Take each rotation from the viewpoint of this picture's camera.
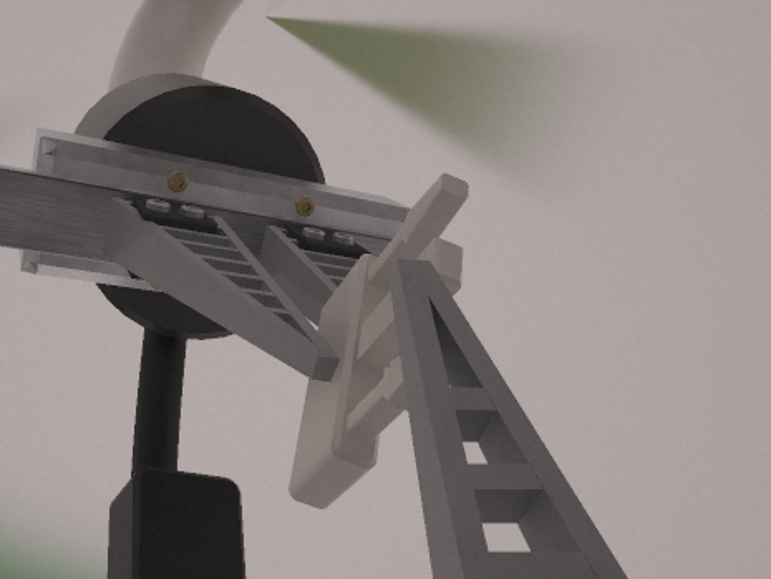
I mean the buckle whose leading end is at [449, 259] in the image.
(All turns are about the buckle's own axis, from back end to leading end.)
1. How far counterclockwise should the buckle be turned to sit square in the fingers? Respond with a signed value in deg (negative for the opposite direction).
16
